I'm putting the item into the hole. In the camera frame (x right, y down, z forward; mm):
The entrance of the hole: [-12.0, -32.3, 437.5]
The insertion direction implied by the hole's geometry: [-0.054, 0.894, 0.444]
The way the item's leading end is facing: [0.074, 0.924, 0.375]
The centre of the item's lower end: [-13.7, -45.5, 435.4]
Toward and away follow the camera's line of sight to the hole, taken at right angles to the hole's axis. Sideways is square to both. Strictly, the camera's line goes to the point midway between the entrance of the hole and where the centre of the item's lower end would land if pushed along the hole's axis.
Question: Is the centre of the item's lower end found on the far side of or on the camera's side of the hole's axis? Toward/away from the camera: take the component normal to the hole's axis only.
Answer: far side
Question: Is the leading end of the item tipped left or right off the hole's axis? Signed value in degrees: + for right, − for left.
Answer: 7
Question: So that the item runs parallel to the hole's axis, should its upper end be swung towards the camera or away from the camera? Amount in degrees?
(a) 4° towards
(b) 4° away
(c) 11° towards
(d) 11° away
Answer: a
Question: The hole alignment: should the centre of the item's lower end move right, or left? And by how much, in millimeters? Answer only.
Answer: 2.3 mm right
